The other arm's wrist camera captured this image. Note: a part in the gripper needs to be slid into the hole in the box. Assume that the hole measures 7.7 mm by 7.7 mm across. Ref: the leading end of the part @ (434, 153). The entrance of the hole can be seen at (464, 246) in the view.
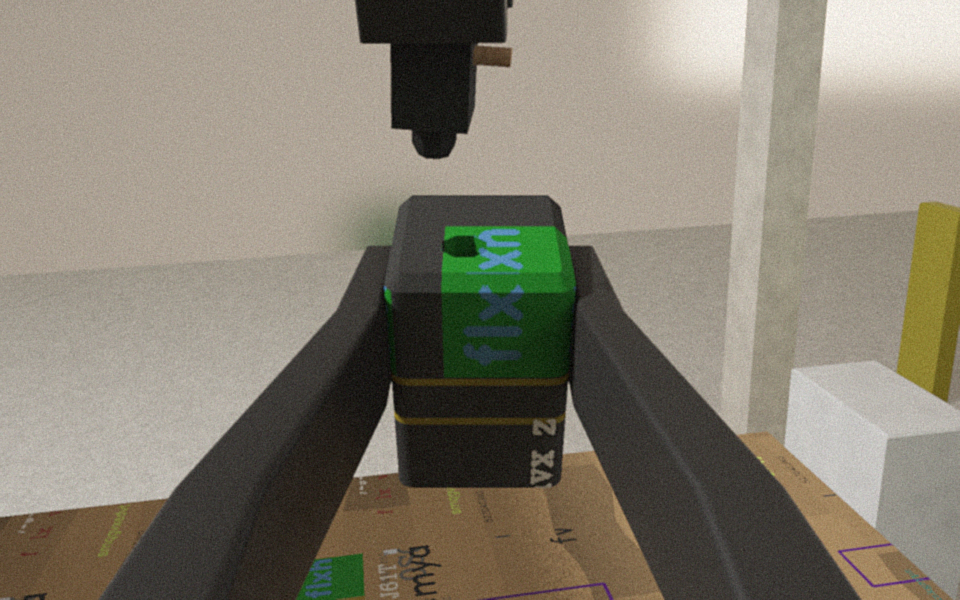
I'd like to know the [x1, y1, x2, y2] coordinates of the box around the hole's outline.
[441, 235, 487, 257]
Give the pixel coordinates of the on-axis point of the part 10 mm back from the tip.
(435, 90)
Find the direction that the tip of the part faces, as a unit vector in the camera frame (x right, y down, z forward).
[-0.05, 0.86, 0.52]
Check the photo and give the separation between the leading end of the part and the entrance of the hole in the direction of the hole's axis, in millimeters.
17.4
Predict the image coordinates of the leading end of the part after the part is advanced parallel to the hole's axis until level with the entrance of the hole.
(437, 251)
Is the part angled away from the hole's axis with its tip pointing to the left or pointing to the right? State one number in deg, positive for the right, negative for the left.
-3
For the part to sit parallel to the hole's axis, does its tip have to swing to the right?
Yes
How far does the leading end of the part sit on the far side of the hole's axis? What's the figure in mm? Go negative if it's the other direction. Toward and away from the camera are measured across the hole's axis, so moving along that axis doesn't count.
-1.6
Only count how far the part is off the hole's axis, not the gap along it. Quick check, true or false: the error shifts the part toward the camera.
True
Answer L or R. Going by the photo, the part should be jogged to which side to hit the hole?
R
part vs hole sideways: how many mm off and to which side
4.6 mm, left
